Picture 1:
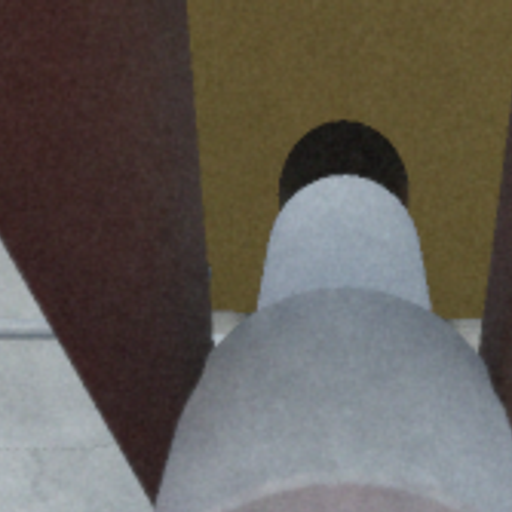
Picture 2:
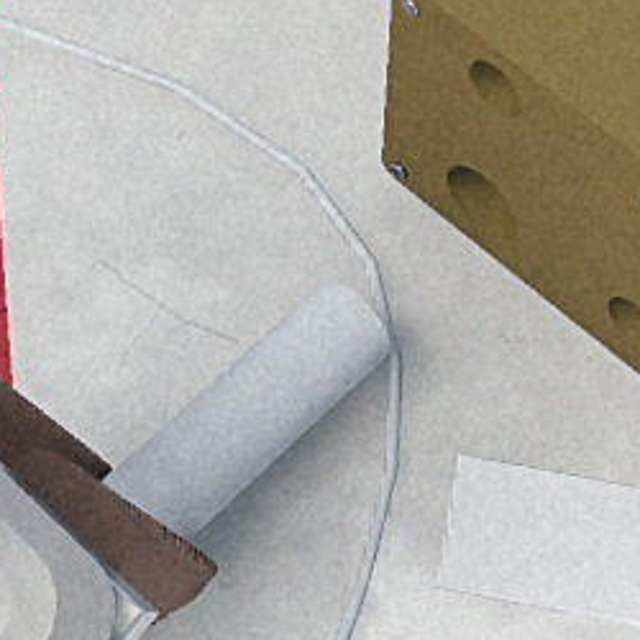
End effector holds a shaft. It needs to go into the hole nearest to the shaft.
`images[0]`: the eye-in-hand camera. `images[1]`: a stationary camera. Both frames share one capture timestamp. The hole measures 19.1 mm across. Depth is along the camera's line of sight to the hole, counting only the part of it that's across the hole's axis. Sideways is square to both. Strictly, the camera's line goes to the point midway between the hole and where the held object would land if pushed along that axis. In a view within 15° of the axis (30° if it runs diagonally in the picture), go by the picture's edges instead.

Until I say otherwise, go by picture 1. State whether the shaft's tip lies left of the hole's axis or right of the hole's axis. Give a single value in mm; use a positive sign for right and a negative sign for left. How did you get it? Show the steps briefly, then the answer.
Leading end at (344, 262), hole at (344, 196)
Gap along the axis ≈ 37.3 mm
Pushed straight in, it lands at (344, 195)
Its miss has a component of 0.0 px left
Scale that way ≈ 6.91 px/mm
Offset = 0.0 / 6.91 = 0.0 mm
Final answer: 0.0
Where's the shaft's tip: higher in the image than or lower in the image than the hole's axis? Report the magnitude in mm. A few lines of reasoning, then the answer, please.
Leading end at (344, 262), hole at (344, 196)
Gap along the axis ≈ 37.3 mm
Pushed straight in, it lands at (344, 195)
Its miss has a component of 0.9 px up in the image
Scale that way ≈ 7.8 px/mm
Offset = 0.9 / 7.8 = 0.1 mm
Final answer: Higher, 0.1 mm
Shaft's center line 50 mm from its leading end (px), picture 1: (344, 402)
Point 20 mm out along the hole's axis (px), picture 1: (344, 229)
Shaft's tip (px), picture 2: (355, 318)
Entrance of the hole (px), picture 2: (481, 203)
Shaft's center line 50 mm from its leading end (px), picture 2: (170, 487)
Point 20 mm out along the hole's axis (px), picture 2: (415, 264)
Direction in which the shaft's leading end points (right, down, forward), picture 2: [0.69, -0.56, 0.46]
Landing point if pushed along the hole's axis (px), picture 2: (481, 202)
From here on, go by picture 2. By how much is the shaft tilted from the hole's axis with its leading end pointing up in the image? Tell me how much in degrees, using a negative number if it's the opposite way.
0
